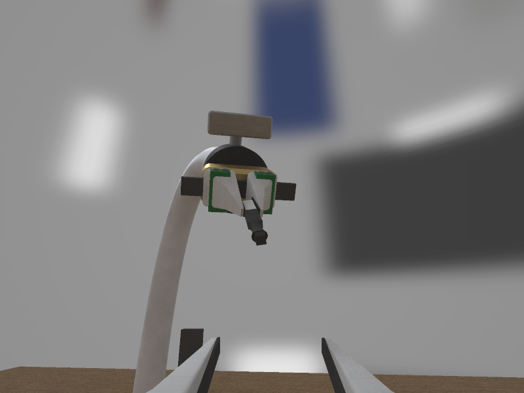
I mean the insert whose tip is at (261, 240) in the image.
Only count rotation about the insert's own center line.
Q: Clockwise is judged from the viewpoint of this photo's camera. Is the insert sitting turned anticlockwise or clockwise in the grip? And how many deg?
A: Anticlockwise, 11°
